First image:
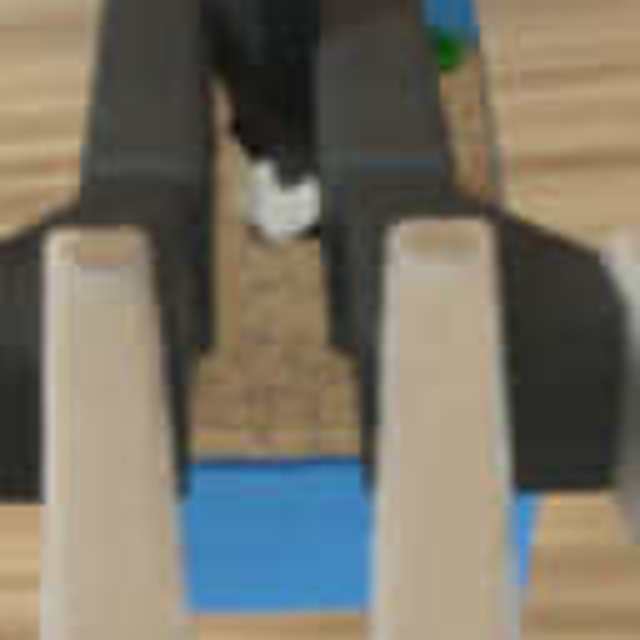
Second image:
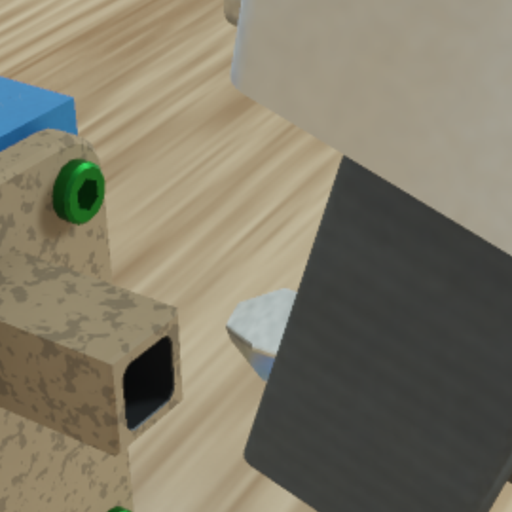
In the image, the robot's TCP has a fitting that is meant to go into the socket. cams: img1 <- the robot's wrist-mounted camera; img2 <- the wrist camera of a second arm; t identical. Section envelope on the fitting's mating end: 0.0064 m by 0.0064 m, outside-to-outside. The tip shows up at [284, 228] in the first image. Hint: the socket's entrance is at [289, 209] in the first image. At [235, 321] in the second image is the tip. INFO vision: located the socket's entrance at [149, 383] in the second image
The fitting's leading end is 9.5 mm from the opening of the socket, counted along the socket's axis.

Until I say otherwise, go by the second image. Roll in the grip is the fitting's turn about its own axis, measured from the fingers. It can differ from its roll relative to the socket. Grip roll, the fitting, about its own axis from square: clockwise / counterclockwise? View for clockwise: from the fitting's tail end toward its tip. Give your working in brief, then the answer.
Across its tip, its midline runs from [228, 334] to [242, 309]
Square in the fingers, that would run from [227, 329] to [243, 314]
So it's rolled about 26° counterclockwise
=> Counterclockwise

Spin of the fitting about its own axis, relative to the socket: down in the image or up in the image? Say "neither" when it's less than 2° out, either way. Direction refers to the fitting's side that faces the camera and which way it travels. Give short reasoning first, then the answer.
Across its tip, its midline runs from [228, 334] to [242, 309]
Matched to the socket, that would run from [227, 329] to [243, 314]
So it's rolled about 26° down in the image
=> Down

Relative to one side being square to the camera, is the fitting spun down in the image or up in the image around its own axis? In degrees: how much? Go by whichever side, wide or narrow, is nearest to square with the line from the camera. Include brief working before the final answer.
Across its tip, its midline runs from [228, 334] to [242, 309]
Square to the camera, that would run from [230, 337] to [240, 306]
So it's rolled about 26° up in the image
=> Up, 26°

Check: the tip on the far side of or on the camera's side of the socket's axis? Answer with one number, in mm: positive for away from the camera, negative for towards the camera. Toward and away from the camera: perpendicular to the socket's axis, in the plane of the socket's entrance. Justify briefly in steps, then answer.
The second image: tip at [235, 321], socket at [149, 383]
The first image: tip at [284, 228], socket at [289, 209]
Let g be the gap along the axis, d the offset away from the second image's camera, and s the offset downward in the second image
s ≈ -7.8 mm
In the second image it looks 4.9 mm out along the axis: 0.85 g + 0.52 d + 0.02 s = 4.9
In the first image it looks -0.5 mm across the axis (right is positive): -0.77 d + 0.63 s = -0.5
Solving: g = 9.5 mm, d = -5.7 mm
=> -5.7

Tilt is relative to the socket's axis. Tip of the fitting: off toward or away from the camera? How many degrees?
Toward, 5°
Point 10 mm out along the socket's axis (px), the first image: [287, 144]
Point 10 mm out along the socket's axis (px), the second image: [238, 418]
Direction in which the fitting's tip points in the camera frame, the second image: [-0.88, -0.34, 0.33]
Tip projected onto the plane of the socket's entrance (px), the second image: [147, 290]
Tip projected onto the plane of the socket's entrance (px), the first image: [285, 289]
